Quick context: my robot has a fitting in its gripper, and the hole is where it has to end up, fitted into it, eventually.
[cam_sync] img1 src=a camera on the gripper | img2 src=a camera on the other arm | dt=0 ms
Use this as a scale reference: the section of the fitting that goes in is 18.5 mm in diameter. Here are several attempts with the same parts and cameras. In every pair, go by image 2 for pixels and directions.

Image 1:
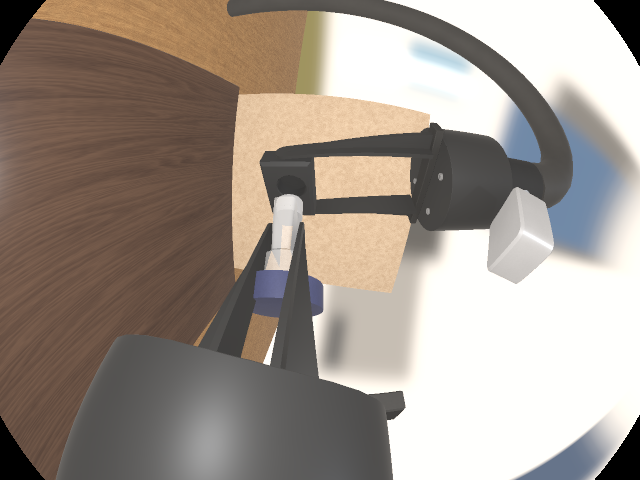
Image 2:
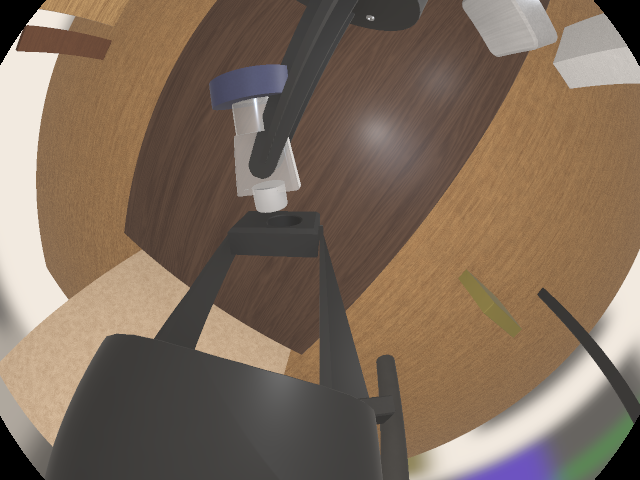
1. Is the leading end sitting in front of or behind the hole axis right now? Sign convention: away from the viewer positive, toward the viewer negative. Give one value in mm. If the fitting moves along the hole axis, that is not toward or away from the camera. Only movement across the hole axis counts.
+2
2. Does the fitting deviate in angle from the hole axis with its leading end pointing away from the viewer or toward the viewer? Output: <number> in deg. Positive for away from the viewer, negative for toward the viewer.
+5

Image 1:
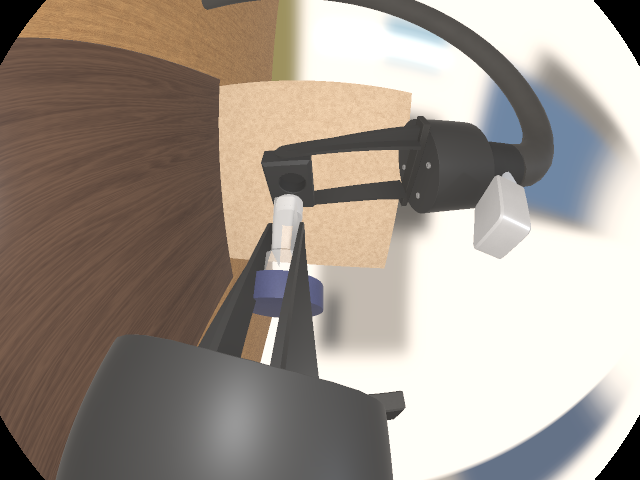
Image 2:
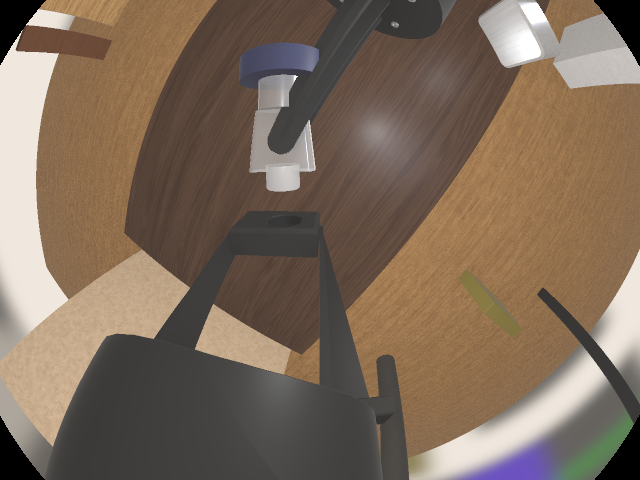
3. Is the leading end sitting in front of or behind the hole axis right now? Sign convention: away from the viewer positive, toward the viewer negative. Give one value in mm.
0
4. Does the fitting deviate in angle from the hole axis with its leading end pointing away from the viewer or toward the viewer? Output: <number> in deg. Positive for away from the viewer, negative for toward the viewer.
0

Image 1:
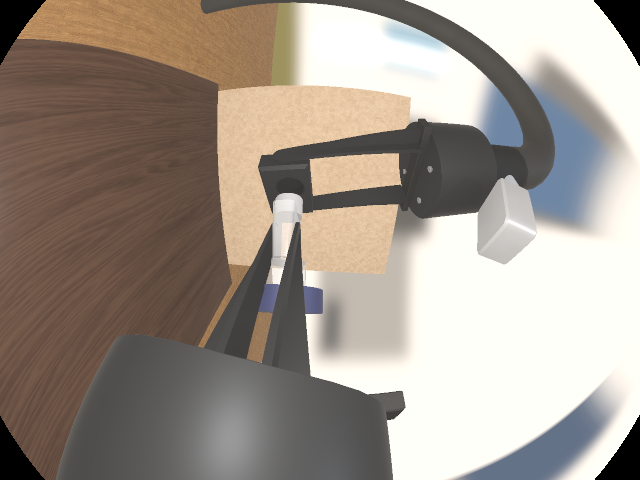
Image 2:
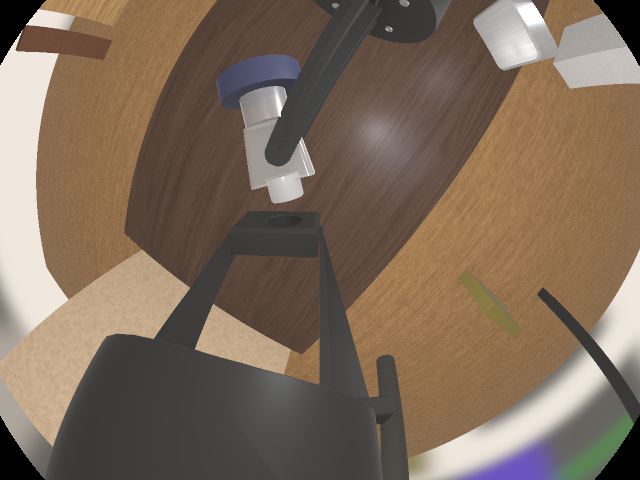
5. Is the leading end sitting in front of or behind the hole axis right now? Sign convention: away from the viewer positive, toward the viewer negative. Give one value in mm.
-1
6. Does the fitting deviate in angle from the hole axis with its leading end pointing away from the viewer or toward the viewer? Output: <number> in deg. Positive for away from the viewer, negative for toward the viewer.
-3

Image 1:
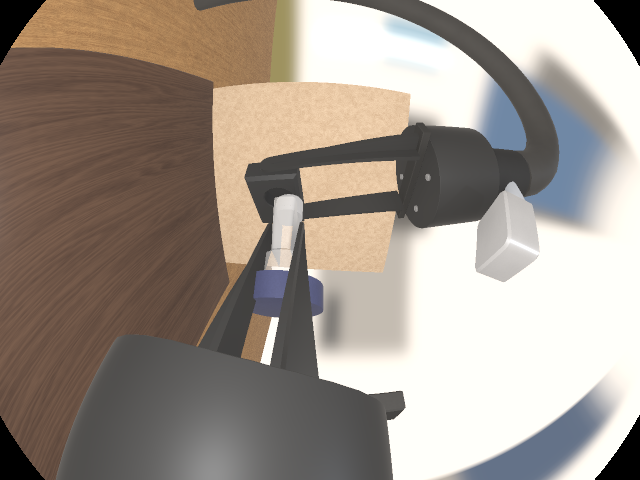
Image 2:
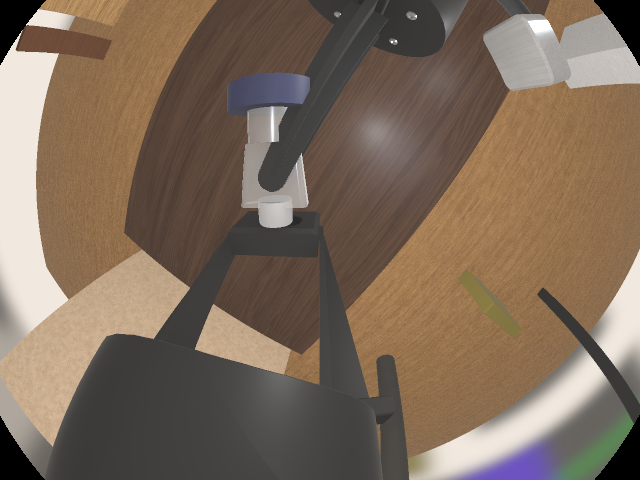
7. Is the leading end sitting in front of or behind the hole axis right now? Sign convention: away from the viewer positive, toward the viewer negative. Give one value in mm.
-6
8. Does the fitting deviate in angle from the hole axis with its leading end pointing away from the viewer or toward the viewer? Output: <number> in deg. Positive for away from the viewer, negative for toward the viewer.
0
